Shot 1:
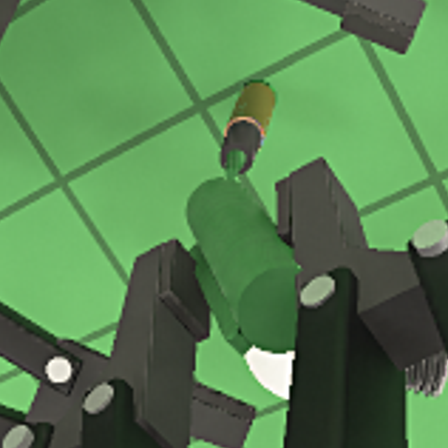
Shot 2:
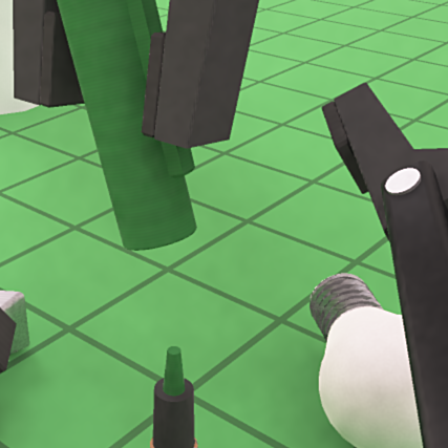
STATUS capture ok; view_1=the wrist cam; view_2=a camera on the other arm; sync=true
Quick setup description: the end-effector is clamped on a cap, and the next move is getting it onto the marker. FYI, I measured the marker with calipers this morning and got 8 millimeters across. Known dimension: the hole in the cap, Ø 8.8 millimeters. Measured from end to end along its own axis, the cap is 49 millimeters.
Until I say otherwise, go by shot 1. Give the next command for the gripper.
Tilt the cap's tail end 14° left and 14° farther from the camera, pivoting on its leading end. Move the cap 2.2 mm farther from the camera. Then guide it straight on.
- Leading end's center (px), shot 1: (219, 210)
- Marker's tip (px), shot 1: (230, 174)
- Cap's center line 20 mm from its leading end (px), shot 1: (241, 244)
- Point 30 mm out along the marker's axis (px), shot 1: (207, 239)
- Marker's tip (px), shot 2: (174, 350)
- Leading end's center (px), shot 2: (160, 237)
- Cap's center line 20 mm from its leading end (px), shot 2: (129, 115)
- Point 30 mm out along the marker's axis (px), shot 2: (174, 195)
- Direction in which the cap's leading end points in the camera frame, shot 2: [0.24, 0.93, 0.27]
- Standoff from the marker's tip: 22.3 mm
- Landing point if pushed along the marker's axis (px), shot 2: (161, 349)
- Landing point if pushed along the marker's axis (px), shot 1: (235, 164)

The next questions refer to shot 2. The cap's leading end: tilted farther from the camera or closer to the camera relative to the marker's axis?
Closer

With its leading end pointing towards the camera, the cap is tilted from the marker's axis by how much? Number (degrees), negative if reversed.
15

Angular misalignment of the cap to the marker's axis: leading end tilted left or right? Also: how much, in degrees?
14° right

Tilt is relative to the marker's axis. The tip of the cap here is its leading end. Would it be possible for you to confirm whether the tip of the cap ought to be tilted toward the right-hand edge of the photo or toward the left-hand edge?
It ought to be tilted toward the left-hand edge.
